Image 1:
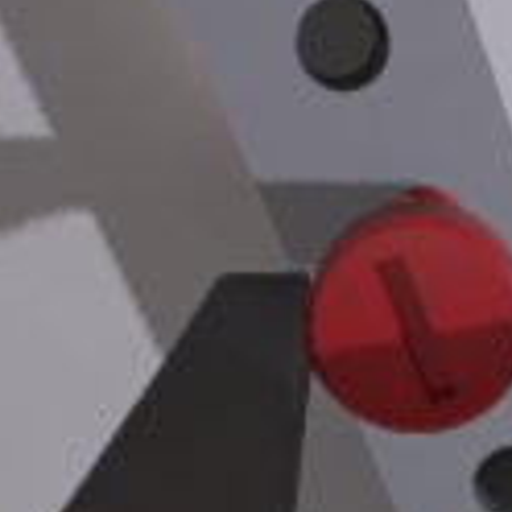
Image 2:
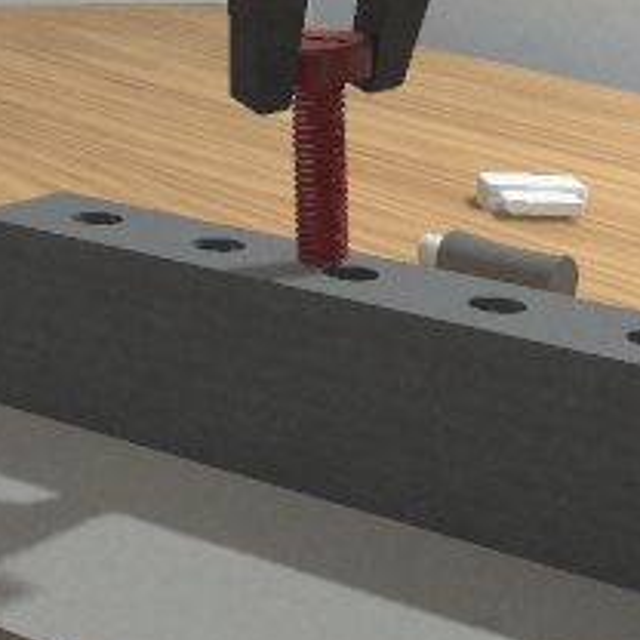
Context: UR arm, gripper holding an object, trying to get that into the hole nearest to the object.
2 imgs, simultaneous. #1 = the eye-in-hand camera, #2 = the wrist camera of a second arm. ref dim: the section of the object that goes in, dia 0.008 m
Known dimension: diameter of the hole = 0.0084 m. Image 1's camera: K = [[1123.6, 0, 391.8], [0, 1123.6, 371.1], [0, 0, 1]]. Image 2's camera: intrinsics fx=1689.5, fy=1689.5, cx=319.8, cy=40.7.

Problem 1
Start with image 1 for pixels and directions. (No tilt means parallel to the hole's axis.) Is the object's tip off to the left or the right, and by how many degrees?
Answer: The right, 7°
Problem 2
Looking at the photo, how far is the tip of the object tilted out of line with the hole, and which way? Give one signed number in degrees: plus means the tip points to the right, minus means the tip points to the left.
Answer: 7°
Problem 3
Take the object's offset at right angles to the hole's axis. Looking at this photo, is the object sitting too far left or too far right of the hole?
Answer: It's sitting too far left.
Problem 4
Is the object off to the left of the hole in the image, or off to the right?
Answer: It's off to the left.
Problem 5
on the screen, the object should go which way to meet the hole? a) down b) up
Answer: a
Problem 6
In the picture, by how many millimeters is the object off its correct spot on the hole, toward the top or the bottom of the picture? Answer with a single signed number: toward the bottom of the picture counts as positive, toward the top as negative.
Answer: -5.3 mm
